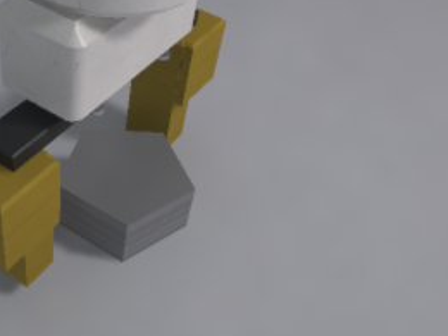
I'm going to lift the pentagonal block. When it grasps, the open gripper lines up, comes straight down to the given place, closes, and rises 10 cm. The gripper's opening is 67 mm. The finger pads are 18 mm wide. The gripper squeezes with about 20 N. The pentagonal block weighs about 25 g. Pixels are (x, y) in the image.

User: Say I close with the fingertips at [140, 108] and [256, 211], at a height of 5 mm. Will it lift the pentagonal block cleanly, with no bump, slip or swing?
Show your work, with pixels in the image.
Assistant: Way in: clear.
Between the pads: nothing. They close 4 mm to the side of it.
Answer: No
